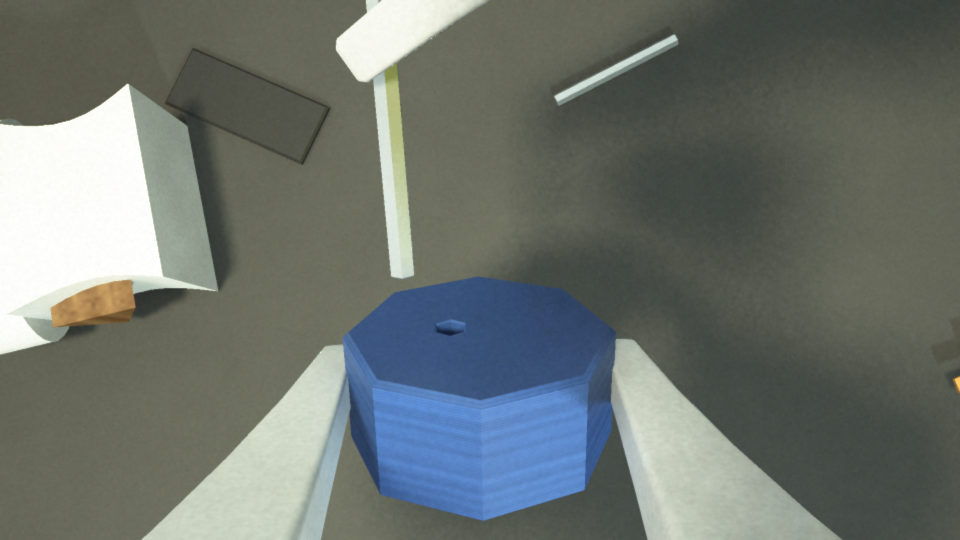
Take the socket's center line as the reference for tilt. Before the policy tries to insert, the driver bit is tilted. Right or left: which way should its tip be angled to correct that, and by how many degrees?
Left, 2 degrees
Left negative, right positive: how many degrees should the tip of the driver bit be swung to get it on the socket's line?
-2°
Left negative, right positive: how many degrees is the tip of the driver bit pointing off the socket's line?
2°
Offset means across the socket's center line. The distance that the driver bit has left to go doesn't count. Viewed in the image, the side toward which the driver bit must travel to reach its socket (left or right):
Right
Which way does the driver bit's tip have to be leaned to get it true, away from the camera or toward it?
Away
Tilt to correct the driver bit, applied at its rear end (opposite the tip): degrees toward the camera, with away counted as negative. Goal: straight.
2°
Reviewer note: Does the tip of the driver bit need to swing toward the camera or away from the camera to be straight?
The tip needs to swing 2° away from the camera.
